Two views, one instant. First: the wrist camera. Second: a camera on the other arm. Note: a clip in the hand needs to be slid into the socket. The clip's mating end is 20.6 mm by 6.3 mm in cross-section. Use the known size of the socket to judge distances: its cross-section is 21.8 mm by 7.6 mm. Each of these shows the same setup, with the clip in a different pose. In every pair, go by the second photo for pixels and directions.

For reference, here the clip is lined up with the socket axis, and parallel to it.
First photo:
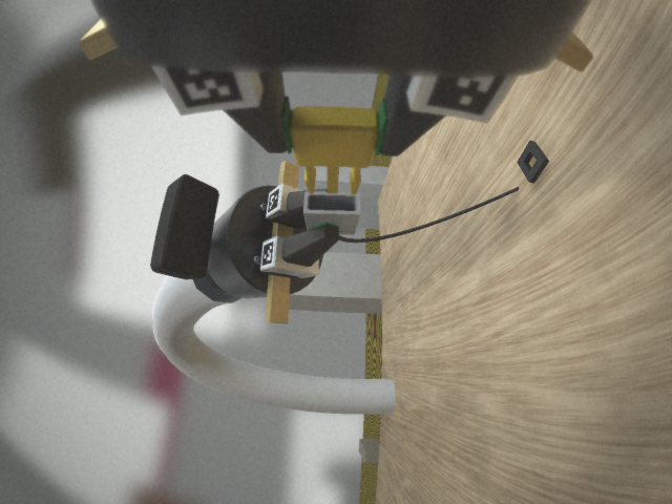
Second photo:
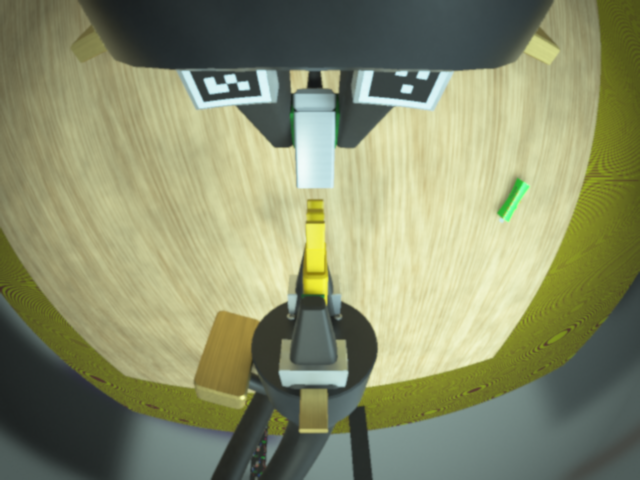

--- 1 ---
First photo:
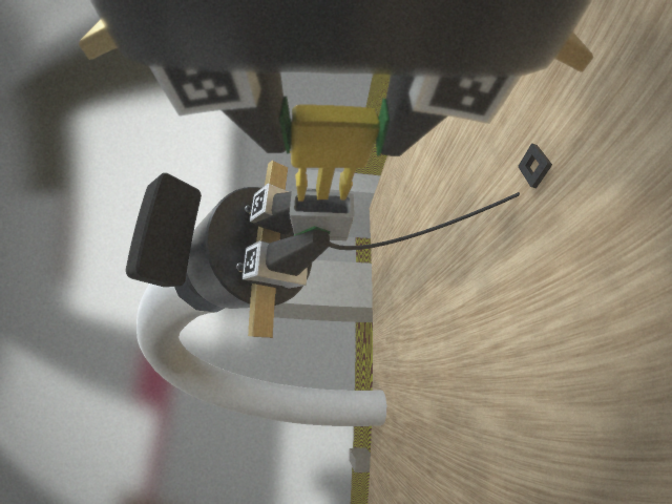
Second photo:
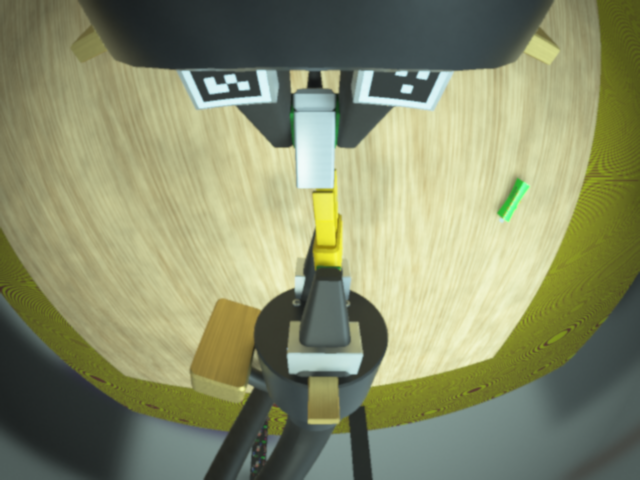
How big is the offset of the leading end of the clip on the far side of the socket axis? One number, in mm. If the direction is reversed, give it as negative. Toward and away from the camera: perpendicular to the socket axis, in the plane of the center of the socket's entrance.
-0.3

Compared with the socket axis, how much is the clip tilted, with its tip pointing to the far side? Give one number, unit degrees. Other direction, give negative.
-5

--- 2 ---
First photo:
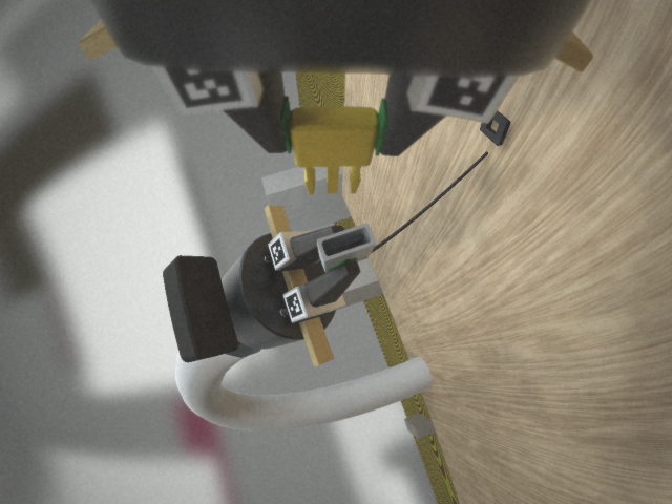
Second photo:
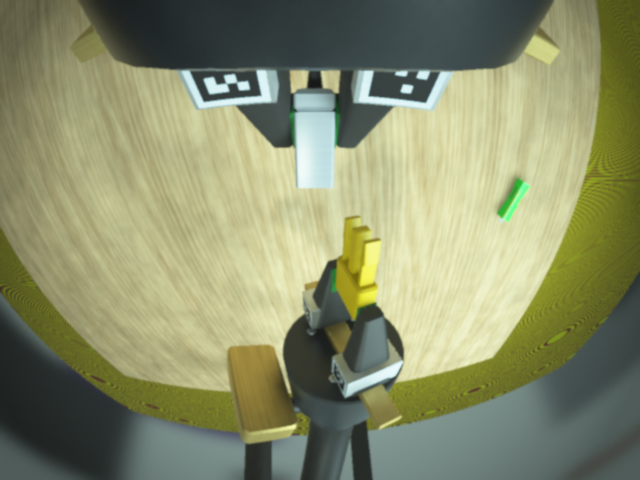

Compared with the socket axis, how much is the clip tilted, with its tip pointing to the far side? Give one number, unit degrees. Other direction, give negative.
-1

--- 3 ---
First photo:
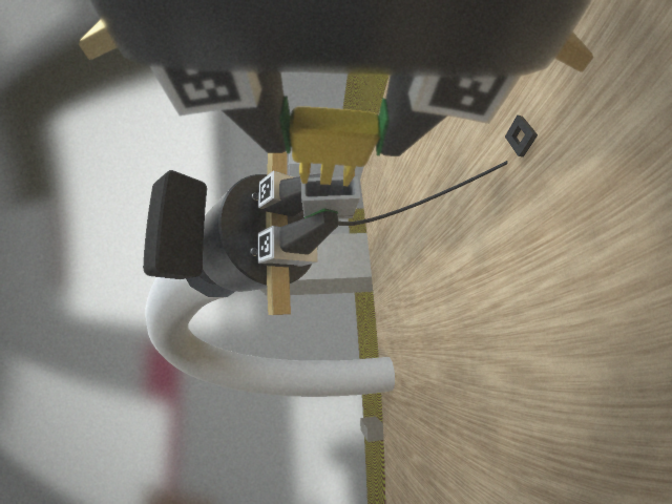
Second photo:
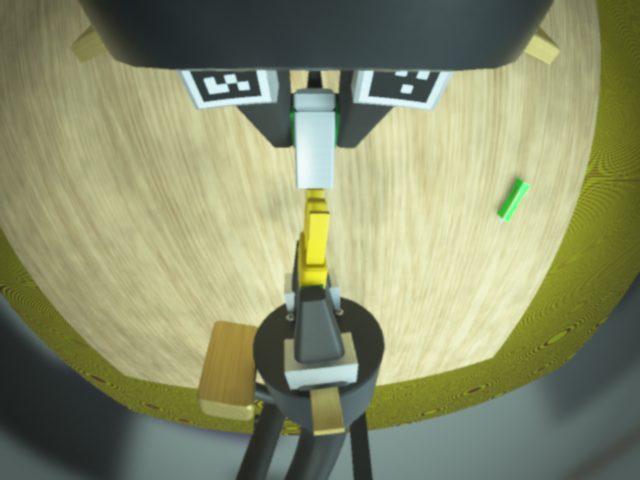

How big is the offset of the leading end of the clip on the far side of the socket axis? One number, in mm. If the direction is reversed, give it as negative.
-2.3

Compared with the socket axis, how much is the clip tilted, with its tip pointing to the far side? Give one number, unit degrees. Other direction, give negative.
-2
